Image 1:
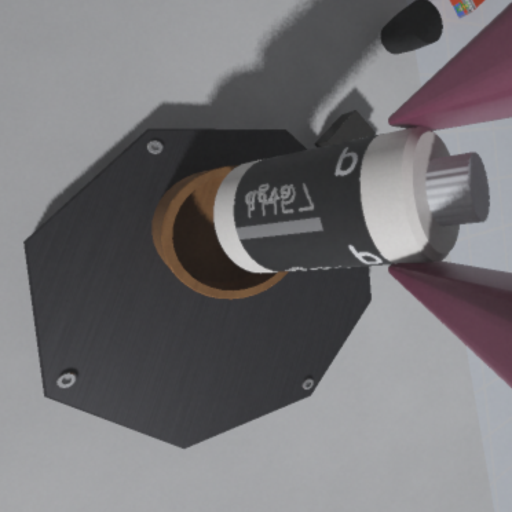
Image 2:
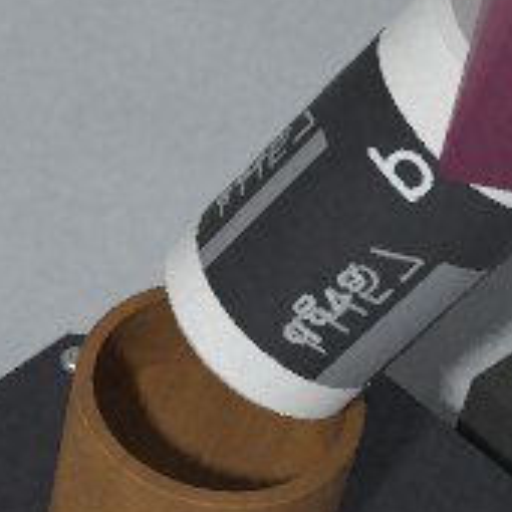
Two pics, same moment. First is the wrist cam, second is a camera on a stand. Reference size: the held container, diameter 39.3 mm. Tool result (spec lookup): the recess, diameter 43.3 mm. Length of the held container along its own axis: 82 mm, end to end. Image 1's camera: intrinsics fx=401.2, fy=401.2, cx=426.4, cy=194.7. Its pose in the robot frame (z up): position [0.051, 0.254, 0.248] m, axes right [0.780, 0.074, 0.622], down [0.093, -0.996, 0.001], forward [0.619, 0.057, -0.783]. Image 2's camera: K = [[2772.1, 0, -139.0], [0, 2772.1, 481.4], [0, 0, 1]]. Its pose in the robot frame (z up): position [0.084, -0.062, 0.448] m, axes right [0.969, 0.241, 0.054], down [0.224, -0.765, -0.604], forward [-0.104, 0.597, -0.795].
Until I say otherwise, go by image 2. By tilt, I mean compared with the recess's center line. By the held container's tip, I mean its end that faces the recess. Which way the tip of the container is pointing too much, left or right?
It points too much to the left.
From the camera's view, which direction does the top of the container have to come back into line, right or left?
Left
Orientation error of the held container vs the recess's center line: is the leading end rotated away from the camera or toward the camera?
Toward
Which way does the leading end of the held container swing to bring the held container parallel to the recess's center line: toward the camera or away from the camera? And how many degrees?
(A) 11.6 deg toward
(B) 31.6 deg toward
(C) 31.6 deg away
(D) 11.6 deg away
D
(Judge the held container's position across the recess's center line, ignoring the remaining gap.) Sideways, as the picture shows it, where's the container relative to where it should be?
Too far right
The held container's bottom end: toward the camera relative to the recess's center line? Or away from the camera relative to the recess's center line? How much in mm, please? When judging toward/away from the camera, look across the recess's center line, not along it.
6 mm away
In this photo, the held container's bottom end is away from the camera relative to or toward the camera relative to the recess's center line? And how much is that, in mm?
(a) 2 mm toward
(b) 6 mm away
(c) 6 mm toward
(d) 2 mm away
b
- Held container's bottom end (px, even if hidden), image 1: (258, 217)
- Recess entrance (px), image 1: (240, 231)
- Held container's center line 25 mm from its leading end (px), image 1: (314, 209)
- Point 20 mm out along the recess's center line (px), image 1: (256, 236)
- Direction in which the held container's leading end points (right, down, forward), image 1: [-0.91, 0.12, 0.40]
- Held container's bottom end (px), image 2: (253, 329)
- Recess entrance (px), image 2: (219, 389)
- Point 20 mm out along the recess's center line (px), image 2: (239, 312)
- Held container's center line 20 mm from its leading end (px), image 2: (329, 256)
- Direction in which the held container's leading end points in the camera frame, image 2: [-0.53, 0.56, 0.64]
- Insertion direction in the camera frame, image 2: [-0.05, 0.60, 0.80]
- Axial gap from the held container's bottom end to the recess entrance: 10 mm
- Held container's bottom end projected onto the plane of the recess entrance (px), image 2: (243, 367)
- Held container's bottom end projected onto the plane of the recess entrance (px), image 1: (251, 216)
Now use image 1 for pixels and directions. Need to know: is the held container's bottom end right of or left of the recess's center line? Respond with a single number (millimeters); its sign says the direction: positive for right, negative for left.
4
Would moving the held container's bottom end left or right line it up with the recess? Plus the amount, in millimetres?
4 mm left
